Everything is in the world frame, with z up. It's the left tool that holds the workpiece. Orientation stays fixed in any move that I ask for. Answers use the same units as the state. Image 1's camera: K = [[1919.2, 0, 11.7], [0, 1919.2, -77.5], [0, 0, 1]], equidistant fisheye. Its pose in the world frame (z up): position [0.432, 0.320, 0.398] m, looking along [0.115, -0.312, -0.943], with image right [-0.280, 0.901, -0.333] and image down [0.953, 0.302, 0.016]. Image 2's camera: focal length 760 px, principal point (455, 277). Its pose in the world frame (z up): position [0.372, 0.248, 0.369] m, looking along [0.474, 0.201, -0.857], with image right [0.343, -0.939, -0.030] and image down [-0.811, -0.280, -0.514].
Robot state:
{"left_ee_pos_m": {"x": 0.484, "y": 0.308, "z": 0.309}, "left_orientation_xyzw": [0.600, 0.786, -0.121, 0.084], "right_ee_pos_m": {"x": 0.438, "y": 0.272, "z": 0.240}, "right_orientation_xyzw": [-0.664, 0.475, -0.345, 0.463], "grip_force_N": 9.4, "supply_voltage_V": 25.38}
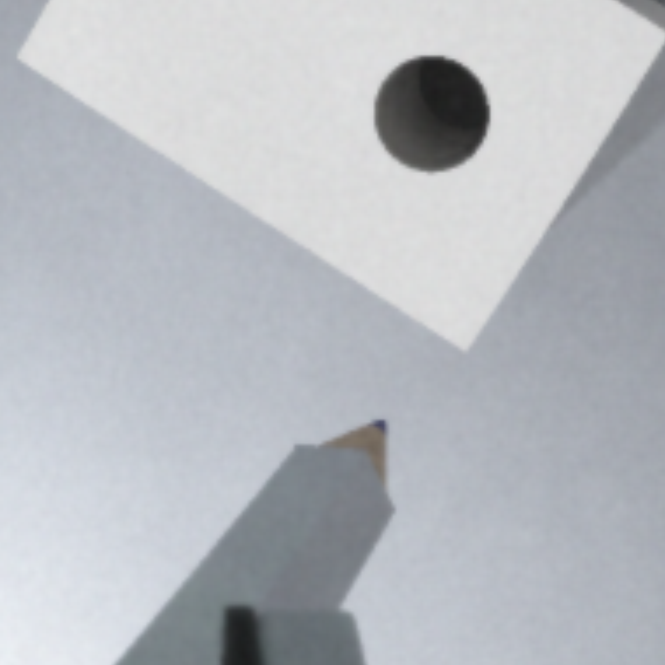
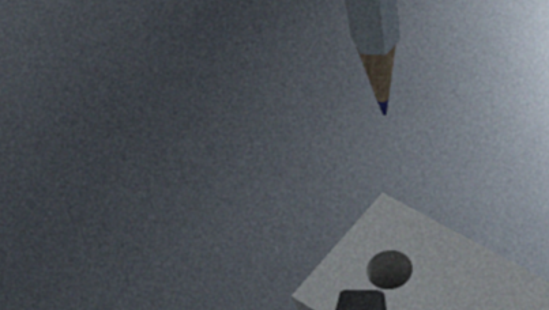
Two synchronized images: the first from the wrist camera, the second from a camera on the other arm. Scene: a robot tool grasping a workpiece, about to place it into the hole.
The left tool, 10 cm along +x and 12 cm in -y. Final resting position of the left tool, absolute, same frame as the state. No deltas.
{"x": 0.584, "y": 0.188, "z": 0.309}
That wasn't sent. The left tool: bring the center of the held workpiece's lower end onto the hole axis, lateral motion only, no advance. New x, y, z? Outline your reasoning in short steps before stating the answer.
Now at {"x": 0.484, "y": 0.308, "z": 0.309}
Move by {"x": -0.023, "y": -0.007, "z": 0.000}
x: 0.484 - 0.023 = 0.461
y: 0.308 - 0.007 = 0.301
z: 0.309 + 0.000 = 0.309
So: {"x": 0.461, "y": 0.301, "z": 0.309}
